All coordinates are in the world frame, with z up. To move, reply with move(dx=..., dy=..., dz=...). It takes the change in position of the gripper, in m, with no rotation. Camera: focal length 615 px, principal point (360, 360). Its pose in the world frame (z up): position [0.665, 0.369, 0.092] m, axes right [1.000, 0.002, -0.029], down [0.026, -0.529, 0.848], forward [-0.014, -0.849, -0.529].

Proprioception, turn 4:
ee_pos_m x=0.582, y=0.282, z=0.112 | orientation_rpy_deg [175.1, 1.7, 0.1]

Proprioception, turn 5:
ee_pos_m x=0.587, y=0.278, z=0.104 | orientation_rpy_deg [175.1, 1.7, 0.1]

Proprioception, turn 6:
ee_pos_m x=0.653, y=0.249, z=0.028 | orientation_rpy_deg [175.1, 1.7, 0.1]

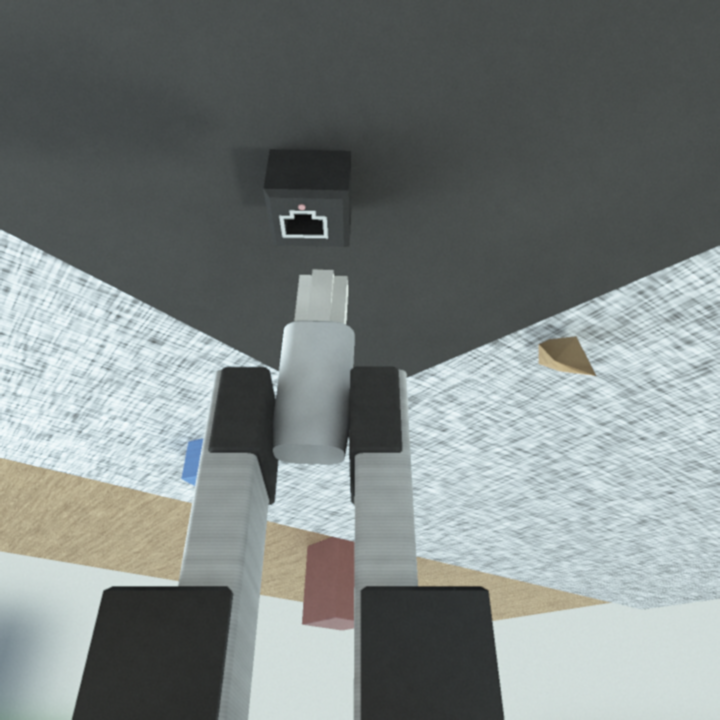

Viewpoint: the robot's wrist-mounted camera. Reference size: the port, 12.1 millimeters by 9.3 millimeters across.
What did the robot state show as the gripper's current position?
x=0.653, y=0.249, z=0.028

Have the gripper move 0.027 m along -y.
move(dx=0.000, dy=-0.027, dz=0.000)
